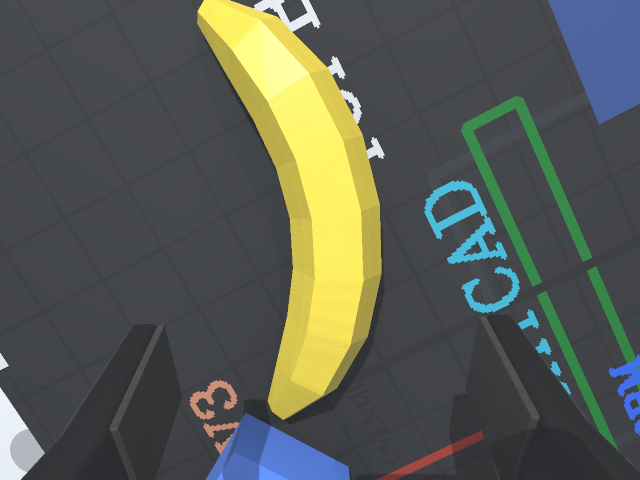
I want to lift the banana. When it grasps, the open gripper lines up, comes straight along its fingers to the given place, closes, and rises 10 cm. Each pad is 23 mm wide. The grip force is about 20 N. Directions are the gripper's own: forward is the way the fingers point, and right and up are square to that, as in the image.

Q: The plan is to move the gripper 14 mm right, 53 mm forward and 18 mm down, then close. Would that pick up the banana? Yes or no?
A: Yes

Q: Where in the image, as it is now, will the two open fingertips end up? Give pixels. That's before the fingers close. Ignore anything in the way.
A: (264, 292) and (457, 287)

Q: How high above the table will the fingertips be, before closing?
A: 6 mm

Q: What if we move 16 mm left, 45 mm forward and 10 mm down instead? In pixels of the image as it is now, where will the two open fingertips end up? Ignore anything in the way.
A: (168, 288) and (376, 282)

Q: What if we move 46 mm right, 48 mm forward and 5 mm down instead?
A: (354, 263) and (562, 258)

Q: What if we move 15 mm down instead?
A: (185, 407) and (462, 399)

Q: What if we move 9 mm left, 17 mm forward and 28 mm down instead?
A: (176, 389) and (408, 383)

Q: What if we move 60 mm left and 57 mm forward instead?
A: (45, 246) and (245, 241)

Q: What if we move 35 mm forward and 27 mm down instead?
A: (218, 345) and (426, 340)

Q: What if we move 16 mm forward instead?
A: (191, 317) and (452, 310)
